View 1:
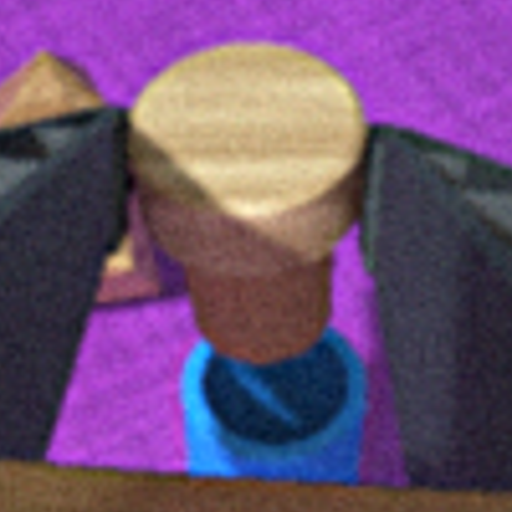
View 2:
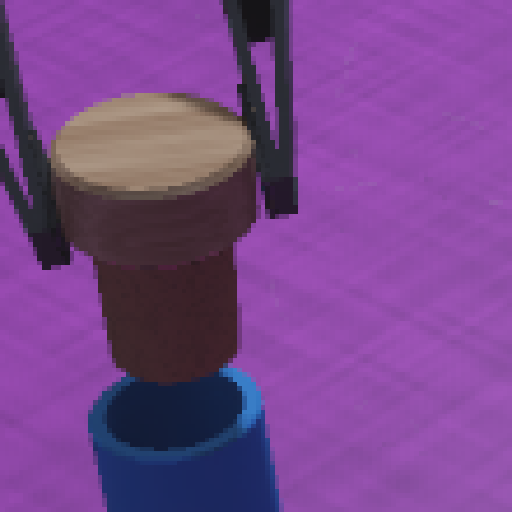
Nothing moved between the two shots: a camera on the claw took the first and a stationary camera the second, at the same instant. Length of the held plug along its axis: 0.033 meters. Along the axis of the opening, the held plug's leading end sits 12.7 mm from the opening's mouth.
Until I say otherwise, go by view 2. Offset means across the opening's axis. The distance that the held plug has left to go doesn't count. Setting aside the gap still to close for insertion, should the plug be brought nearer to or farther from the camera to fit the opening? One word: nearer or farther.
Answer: farther

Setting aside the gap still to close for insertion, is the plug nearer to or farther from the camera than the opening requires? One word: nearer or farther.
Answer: nearer

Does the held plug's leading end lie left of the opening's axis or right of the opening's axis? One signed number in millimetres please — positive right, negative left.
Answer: 1.8

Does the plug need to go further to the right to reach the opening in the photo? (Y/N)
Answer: N

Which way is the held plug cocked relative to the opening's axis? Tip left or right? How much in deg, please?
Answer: left, 3°

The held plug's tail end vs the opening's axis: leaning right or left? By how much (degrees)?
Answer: right, 3°

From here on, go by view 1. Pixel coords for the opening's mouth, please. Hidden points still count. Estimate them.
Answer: [274, 381]

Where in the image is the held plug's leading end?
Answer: [262, 305]

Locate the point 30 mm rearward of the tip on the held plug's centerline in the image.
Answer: [246, 140]

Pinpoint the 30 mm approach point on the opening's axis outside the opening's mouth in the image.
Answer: [276, 236]

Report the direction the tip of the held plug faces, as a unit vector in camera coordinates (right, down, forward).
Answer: [0.09, 0.67, 0.73]

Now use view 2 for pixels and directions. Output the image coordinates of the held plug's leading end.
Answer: [175, 345]

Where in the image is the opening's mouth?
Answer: [174, 408]

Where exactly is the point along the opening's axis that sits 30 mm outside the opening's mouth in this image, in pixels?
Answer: [139, 232]

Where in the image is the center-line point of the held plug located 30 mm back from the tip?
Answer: [153, 162]

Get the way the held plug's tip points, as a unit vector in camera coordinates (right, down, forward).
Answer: [-0.04, 0.80, 0.60]

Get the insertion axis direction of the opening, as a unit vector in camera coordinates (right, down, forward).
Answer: [0.02, 0.79, 0.61]

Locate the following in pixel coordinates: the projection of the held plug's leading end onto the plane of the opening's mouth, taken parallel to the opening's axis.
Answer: [190, 418]

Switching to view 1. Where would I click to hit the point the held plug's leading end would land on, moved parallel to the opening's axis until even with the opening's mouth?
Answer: [262, 362]
